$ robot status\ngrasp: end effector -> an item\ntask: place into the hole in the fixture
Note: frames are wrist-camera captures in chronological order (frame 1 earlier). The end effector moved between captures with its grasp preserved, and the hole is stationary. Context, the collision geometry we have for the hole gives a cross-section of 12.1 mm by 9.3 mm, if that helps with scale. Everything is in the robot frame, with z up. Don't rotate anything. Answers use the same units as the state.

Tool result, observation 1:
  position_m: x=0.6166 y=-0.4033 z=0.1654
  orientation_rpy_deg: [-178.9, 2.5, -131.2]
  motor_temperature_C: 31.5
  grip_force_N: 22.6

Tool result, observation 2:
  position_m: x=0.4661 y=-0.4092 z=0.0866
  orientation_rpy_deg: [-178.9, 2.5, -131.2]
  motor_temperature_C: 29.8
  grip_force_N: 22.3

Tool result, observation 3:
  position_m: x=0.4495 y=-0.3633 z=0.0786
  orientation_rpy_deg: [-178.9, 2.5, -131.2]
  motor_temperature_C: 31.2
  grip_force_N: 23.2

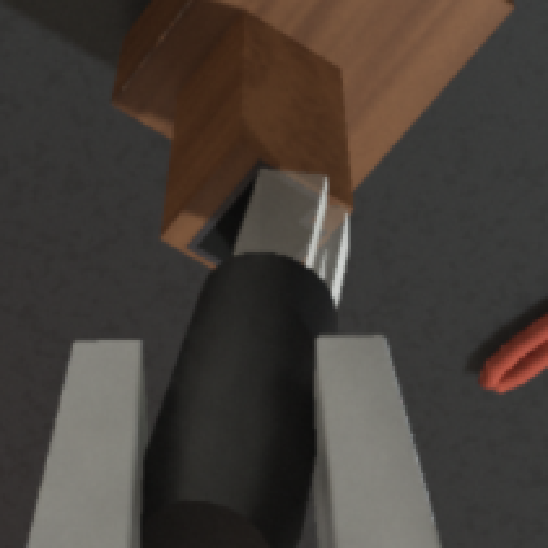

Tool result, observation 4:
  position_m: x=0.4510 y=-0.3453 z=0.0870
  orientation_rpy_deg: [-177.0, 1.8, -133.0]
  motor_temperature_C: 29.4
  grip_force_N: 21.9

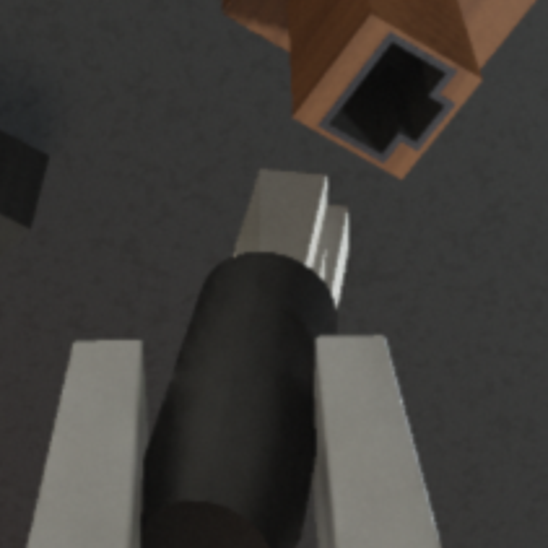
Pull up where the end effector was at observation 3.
x=0.4495 y=-0.3633 z=0.0786
